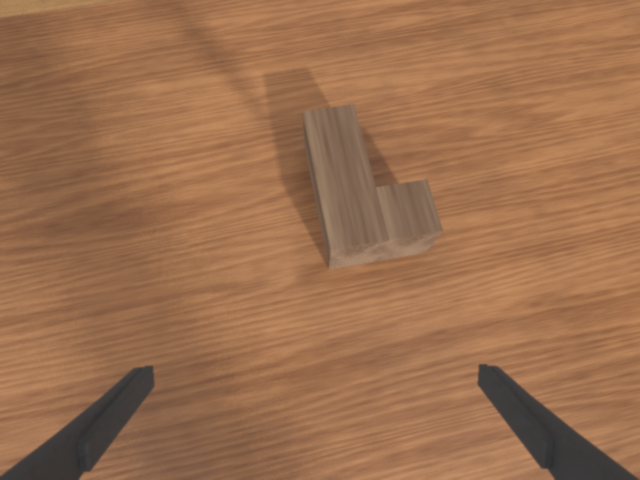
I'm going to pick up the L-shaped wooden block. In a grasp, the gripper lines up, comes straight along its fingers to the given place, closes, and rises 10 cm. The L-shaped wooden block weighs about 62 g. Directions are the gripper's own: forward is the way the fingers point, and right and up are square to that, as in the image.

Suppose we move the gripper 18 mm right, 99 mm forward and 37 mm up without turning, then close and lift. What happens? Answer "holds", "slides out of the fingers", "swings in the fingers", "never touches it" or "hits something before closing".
holds

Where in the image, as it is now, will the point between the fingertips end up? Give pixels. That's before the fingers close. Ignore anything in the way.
(351, 213)

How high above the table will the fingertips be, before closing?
27 mm

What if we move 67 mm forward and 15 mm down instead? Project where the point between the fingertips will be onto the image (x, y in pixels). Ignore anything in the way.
(316, 334)

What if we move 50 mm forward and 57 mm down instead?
(316, 443)
